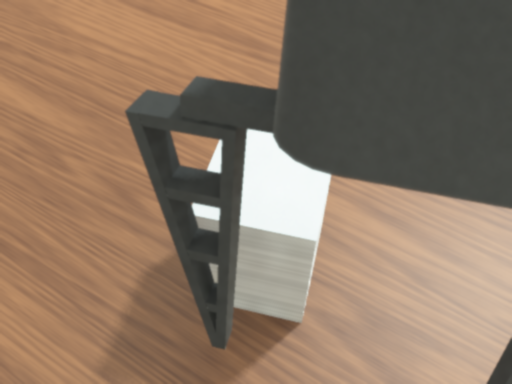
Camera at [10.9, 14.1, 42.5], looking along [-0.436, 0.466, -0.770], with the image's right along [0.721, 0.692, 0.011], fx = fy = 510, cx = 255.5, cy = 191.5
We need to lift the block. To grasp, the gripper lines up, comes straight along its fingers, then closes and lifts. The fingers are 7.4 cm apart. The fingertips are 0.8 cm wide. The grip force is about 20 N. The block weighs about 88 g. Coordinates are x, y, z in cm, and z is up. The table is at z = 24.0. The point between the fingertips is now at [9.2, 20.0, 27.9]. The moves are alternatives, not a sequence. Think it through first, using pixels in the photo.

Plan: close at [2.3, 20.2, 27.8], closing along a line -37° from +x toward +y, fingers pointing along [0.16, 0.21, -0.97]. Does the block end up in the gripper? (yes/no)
Open fingertips: [188, 155] and [206, 329]
Their height above the table: 3.8 cm
Way in: clear.
The fingers overlap it by 1.8 cm from their tips.
They meet a corner or a slope.
That's too steep for friction to hold.
Answer: no

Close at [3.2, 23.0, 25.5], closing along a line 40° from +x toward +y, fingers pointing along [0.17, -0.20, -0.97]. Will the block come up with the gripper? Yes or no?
Open fingertips: [176, 229] and [359, 241]
Their height above the table: 1.5 cm
Way in: clear.
The fingers overlap it by 4.4 cm from their tips.
Width at the pads: 4.3 cm
Once gripped, the pads press on it about 5° from head-on.
Weight: about 88 g
Center of mass: [265, 226]
The pads can hold that.
Answer: Yes

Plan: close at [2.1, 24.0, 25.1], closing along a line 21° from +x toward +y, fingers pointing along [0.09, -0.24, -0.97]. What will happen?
Open fingertips: [188, 186] and [348, 240]
Their height above the table: 1.1 cm
Way in: clear.
The fingers overlap it by 3.1 cm from their tips.
They meet a corner or a slope.
That's too steep for friction to hold.
Answer: It slips out as the fingers close.
